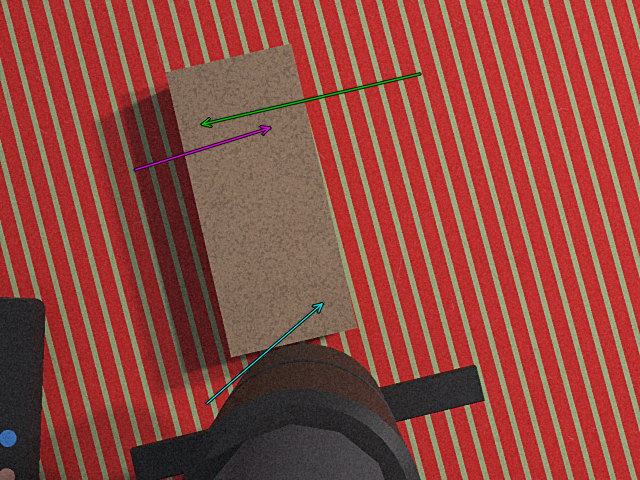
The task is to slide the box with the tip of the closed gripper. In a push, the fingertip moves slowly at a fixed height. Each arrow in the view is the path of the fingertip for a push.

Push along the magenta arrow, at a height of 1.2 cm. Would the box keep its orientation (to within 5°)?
No.
